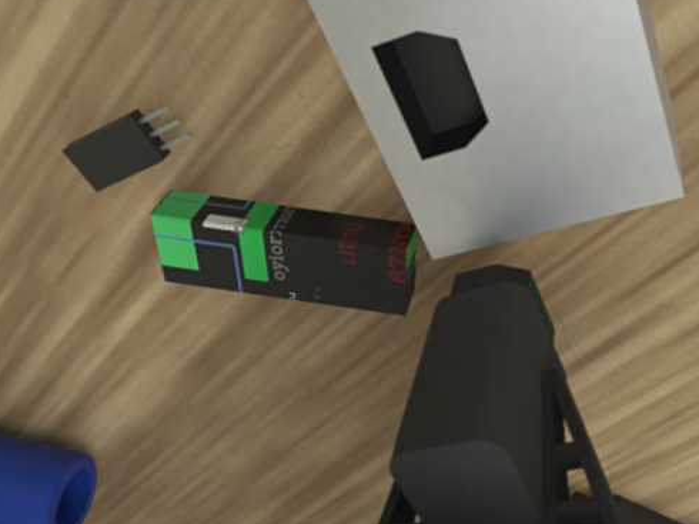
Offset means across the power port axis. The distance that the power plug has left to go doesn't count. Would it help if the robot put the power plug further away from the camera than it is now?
No

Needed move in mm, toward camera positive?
34 mm

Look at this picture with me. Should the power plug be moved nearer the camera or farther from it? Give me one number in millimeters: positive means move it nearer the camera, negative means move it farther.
+34 mm

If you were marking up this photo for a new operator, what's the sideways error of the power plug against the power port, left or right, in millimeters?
Right, 23 mm

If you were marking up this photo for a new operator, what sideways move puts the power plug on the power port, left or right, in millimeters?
Left, 23 mm

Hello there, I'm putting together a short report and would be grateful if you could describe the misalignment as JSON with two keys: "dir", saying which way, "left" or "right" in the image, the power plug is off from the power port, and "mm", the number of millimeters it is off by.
{"dir": "right", "mm": 23}
